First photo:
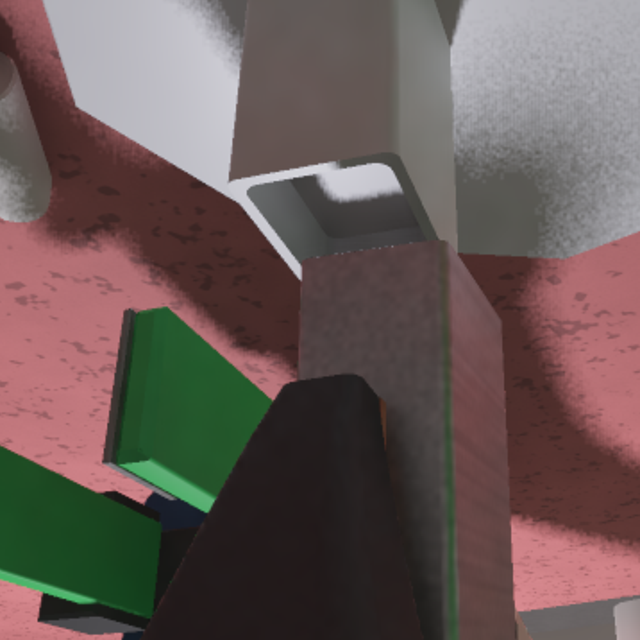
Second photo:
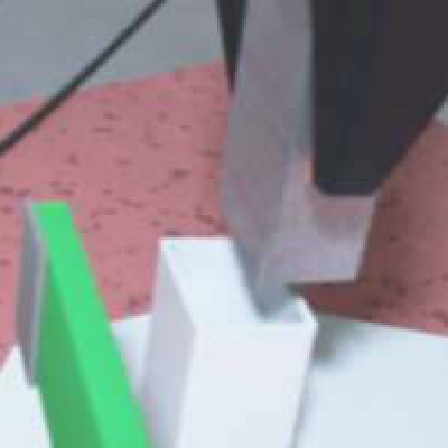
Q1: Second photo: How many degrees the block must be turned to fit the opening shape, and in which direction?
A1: 2° clockwise

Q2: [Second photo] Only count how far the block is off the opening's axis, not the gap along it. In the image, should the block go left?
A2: Yes

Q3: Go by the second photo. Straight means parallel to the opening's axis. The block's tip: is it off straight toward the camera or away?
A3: Away, by 7°.

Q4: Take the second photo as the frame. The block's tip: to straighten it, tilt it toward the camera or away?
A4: Toward, by 7°.

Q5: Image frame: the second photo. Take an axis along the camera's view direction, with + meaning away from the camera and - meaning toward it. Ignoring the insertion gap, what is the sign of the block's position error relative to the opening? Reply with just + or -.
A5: +

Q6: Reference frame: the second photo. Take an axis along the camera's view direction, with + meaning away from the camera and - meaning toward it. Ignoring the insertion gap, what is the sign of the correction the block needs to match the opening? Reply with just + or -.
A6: -

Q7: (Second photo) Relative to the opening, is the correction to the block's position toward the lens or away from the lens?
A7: Toward the lens
